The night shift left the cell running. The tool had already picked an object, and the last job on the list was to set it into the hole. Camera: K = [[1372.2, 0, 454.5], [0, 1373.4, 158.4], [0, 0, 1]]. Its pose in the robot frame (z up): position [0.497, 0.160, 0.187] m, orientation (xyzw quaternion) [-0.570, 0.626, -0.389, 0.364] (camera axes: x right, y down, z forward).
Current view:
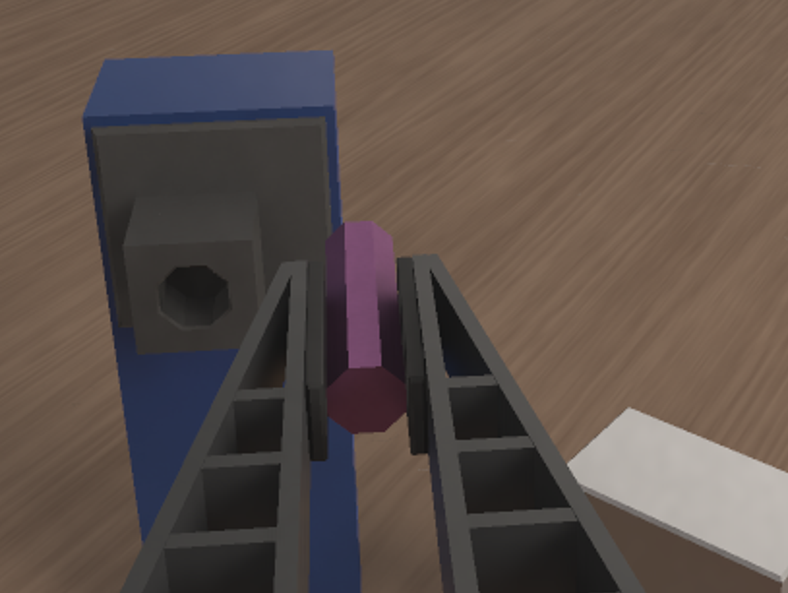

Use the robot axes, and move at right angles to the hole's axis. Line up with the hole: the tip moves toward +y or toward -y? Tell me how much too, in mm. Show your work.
Move to the right ≈ -22.0 mm, along [0.00, -0.99, -0.13]
Move further from the camera ≈ 18.1 mm, along [0.00, 0.13, -0.99]
y: -22.0 × -0.99 + 18.1 × 0.13 = 24.1 mm
=> 24.1 mm +y

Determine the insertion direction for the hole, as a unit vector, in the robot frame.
[1.00, 0.00, 0.00]

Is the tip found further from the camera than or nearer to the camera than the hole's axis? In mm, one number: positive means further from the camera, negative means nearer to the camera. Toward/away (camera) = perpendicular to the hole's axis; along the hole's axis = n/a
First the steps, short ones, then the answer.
Tip at (359, 250), hole at (193, 298)
Gap along the axis ≈ 15.7 mm
Pushed straight in, it lands at (356, 195)
Its miss has a component of 111.4 px nearer to the camera
Scale that way ≈ 6.17 px/mm
Offset = 111.4 / 6.17 = 18.1 mm
=> -18.1

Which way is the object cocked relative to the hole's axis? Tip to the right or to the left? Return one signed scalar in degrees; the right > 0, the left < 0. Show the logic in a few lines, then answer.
Tip at (359, 250)
30 mm back along its center line: (365, 383)
If it were straight, that would be at (365, 383)
The difference has a component of 0.0 px to the right
At about 9.05 px/mm, that's 0.0 / 9.05 = 0.0 mm
Its tail end leans asin(0.0 / 30) = 0° that way
=> 0

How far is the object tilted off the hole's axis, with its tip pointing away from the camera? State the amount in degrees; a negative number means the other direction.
0

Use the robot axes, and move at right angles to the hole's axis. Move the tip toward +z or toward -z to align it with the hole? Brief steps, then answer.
Move to the right ≈ -22.0 mm, along [0.00, -0.99, -0.13]
Move further from the camera ≈ 18.1 mm, along [0.00, 0.13, -0.99]
z: -22.0 × -0.13 + 18.1 × -0.99 = -15.1 mm
=> -z

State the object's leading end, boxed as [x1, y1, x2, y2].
[325, 221, 392, 279]

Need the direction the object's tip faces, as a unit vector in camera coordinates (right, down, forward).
[-0.09, -0.43, 0.90]
